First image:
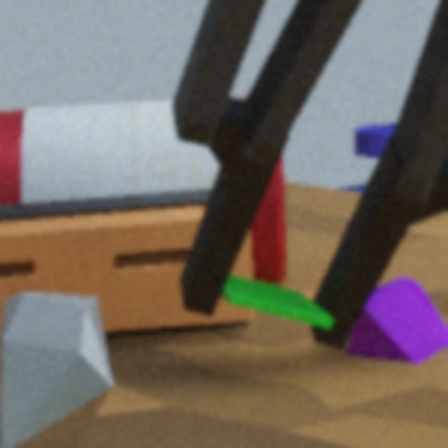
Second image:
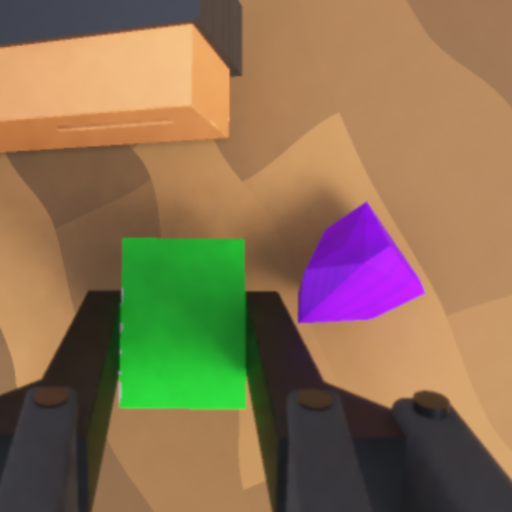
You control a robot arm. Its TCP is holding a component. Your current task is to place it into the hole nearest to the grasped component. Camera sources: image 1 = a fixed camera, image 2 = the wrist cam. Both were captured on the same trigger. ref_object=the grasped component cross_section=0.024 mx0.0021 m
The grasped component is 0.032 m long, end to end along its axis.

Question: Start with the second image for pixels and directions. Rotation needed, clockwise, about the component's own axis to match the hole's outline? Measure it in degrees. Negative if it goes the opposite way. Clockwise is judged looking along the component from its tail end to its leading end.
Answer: -19
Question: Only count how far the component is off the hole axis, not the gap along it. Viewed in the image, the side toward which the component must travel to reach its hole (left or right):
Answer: Left
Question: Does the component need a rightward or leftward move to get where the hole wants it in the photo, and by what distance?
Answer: Leftward, 15 mm
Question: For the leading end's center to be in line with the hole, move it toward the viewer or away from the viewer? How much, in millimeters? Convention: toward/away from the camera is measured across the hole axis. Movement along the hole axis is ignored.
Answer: away, 3 mm
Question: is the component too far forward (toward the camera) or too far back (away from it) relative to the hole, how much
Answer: too far forward, 3 mm
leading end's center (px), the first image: (250, 283)
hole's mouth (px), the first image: (166, 258)
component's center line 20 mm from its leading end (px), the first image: (268, 300)
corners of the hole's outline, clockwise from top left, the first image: (114, 255), (218, 247), (219, 260), (115, 269)
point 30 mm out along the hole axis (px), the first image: (190, 280)
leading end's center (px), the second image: (183, 238)
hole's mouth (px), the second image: (110, 125)
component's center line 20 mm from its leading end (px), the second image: (182, 342)
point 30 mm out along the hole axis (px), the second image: (105, 271)
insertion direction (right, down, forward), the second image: [0.02, -0.98, 0.18]
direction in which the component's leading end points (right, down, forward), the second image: [0.01, -0.99, 0.17]
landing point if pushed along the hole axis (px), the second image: (185, 123)
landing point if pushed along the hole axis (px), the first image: (229, 265)
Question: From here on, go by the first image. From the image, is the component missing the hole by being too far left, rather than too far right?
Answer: No
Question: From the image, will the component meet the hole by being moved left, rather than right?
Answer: Yes
